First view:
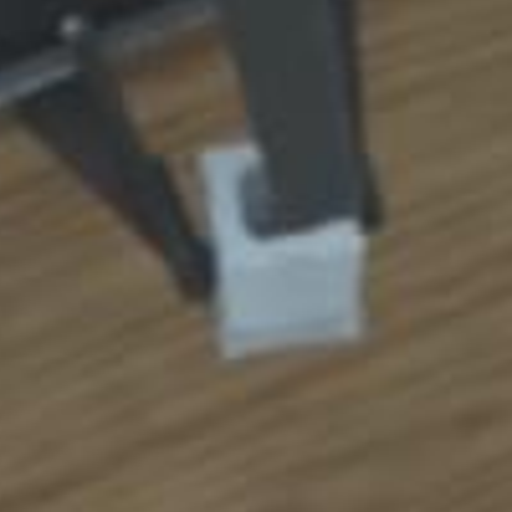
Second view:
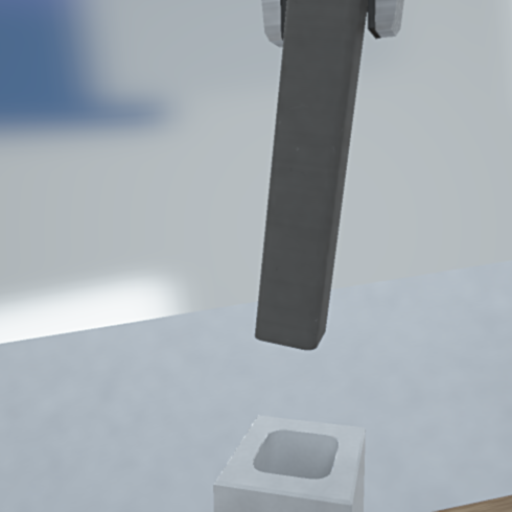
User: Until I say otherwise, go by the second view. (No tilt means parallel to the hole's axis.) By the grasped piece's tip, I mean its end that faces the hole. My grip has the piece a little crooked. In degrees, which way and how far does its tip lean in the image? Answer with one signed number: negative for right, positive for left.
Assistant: 6°

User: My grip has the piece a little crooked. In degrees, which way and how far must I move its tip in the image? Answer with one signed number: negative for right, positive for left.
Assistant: -6°

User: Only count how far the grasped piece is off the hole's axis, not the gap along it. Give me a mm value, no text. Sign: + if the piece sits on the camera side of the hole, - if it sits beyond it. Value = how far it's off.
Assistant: -8.1

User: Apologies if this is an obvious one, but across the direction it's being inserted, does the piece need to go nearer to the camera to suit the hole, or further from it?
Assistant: nearer

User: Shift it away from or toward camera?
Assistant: Toward

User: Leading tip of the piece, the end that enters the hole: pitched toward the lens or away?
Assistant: Away

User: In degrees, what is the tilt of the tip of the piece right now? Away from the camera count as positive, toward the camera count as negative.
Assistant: +6°

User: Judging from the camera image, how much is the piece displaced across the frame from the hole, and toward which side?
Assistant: 1.2 mm toward the left
